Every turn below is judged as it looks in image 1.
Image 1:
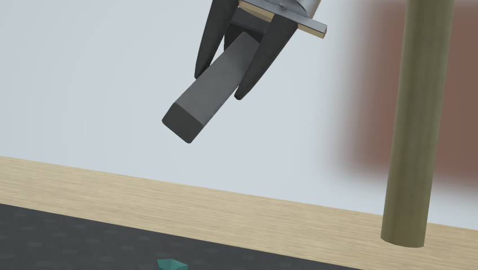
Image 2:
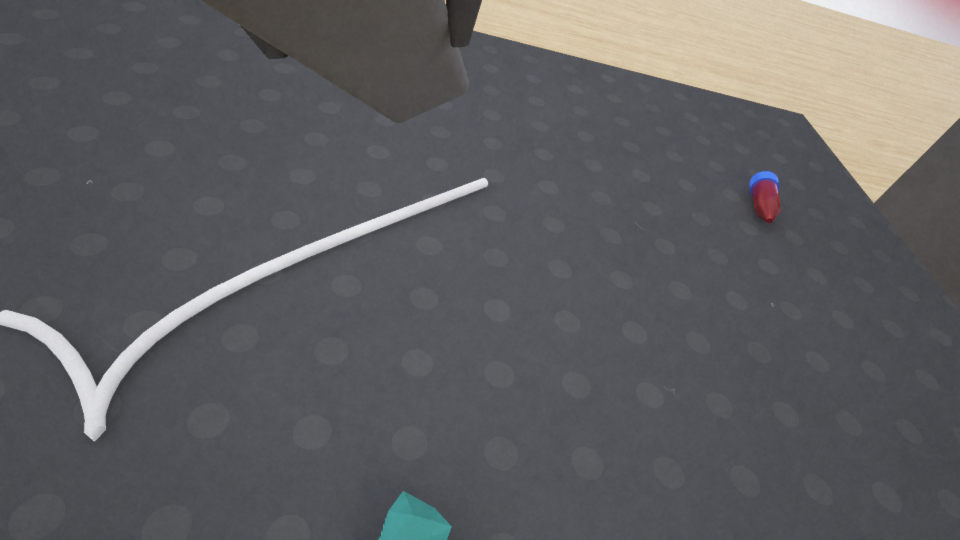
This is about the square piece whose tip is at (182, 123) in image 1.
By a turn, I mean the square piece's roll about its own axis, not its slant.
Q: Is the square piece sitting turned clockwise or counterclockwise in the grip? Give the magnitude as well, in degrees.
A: clockwise, 21°
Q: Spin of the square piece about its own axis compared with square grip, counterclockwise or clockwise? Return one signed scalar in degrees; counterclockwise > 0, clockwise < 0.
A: -21
